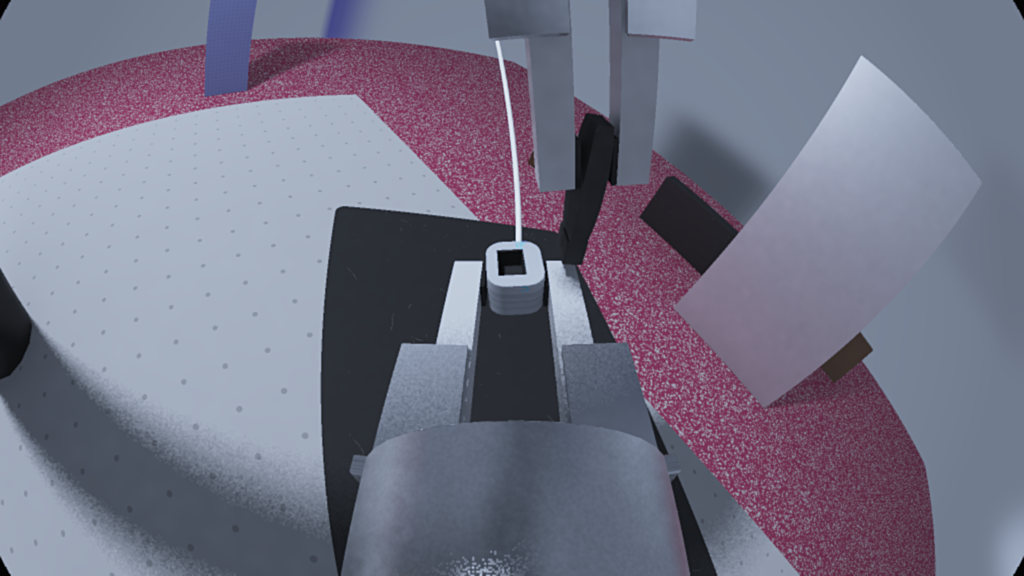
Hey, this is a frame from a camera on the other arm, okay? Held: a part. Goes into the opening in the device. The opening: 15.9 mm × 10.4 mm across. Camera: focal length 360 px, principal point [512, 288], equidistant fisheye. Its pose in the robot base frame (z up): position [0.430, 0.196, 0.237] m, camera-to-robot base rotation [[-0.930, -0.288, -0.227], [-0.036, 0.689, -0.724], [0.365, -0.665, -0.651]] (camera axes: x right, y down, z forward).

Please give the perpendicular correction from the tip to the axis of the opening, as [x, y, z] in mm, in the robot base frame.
[22.4, 3.9, -8.8]
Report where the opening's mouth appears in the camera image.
[511, 261]
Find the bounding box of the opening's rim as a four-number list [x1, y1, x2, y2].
[497, 249, 525, 275]
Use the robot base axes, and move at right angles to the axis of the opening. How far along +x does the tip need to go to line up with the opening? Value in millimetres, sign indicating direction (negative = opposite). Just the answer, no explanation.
22
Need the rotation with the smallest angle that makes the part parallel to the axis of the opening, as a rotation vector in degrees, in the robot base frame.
[-1, 6, 0]
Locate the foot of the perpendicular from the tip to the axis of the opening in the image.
[511, 258]
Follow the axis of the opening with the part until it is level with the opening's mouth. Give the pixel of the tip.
[568, 257]
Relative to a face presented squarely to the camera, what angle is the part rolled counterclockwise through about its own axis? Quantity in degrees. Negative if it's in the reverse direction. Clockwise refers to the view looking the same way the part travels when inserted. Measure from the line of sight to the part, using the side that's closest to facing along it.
20
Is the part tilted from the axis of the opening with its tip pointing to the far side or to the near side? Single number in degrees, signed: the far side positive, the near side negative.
-1
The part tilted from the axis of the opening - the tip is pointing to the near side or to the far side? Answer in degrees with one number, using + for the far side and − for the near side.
-1
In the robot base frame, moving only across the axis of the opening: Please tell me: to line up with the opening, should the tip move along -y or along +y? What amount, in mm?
+y, 4 mm
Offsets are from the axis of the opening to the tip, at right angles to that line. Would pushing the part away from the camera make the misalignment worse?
Yes
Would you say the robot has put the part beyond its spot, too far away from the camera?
Yes
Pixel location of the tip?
[568, 254]
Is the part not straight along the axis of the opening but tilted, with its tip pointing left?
yes
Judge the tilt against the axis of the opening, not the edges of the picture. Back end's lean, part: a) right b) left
a
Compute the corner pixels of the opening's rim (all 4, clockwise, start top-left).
[497, 250], [521, 249], [525, 273], [499, 275]
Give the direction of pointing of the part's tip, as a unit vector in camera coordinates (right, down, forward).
[-0.10, 0.73, 0.68]
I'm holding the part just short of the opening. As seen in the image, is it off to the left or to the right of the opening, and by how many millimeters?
To the right, 24 mm
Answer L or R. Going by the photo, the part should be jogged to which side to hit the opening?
L
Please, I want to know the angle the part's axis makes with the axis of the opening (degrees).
6 degrees
